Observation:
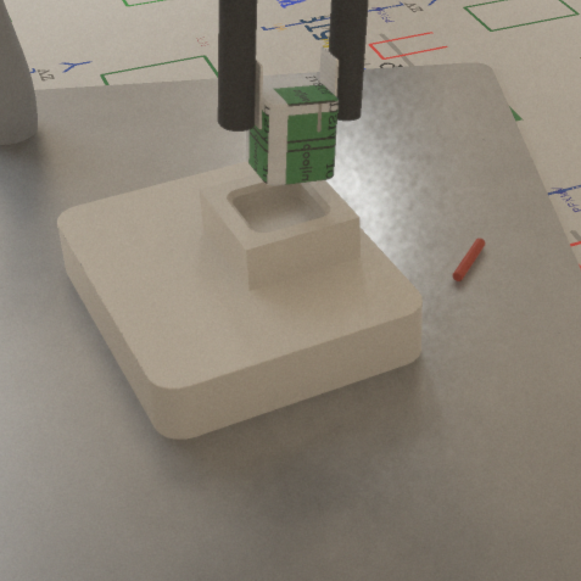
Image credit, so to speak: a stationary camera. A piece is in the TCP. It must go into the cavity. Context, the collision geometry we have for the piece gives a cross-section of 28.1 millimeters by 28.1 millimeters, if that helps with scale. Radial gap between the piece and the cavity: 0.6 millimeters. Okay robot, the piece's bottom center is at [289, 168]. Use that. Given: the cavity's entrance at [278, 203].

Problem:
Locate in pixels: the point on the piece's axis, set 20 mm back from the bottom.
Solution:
[291, 120]

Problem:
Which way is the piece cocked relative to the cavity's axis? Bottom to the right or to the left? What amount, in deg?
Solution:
5 degrees left

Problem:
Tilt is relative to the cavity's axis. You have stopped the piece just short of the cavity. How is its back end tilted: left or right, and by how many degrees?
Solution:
Right, 5°

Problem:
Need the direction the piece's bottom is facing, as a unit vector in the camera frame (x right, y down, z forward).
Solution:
[-0.08, 0.86, 0.50]

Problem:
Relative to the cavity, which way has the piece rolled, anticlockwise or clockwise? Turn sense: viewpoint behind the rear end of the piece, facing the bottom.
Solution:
Clockwise

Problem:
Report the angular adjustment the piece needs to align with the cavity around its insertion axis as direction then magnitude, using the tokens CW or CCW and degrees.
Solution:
CCW 4

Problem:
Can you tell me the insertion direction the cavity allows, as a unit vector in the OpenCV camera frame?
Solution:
[-0.01, 0.79, 0.61]

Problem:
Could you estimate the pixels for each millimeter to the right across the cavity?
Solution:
2.6

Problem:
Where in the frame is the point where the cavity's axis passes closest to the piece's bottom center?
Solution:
[276, 177]

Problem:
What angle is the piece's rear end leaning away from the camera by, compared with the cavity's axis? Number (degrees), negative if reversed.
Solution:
7

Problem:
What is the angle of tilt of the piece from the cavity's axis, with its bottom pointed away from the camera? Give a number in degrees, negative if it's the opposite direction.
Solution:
-7

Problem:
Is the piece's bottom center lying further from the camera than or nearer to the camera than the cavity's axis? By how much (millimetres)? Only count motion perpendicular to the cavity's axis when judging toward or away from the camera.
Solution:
6.0 mm further

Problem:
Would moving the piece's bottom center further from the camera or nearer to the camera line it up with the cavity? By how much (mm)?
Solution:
6.0 mm nearer

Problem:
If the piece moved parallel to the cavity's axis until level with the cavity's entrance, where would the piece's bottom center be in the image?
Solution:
[290, 194]

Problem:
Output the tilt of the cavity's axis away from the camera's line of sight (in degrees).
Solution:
57

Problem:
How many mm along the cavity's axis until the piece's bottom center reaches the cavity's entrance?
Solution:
11.4 mm

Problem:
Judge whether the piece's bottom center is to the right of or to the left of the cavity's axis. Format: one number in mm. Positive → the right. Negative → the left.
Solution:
4.9

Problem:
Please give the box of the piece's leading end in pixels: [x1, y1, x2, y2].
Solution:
[245, 152, 334, 186]

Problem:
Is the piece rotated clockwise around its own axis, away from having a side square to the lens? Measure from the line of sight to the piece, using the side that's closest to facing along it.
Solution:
No
